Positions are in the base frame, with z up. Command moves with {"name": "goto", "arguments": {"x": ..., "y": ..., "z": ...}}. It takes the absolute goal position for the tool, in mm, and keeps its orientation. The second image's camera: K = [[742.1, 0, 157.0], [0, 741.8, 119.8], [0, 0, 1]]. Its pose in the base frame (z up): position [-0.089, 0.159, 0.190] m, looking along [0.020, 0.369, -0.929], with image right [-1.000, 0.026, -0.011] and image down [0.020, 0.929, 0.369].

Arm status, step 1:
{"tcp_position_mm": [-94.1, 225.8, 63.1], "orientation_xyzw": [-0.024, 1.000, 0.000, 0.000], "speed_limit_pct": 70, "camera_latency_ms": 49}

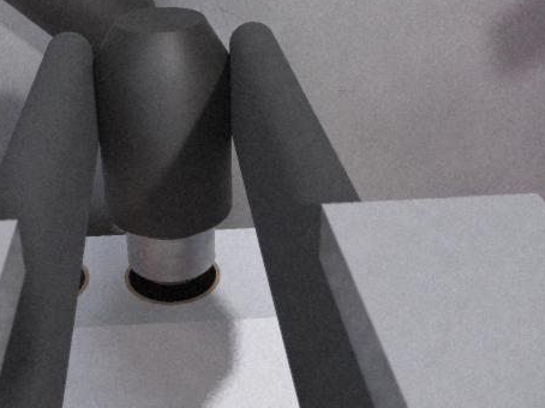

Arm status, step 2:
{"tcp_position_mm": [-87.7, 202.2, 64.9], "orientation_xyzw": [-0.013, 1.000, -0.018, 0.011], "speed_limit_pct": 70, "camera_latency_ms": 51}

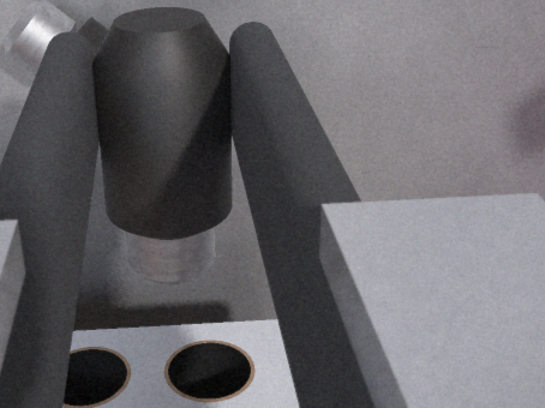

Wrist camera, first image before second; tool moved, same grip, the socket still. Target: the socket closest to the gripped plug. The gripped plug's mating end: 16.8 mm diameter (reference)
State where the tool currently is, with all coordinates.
[-87.7, 202.2, 64.9]
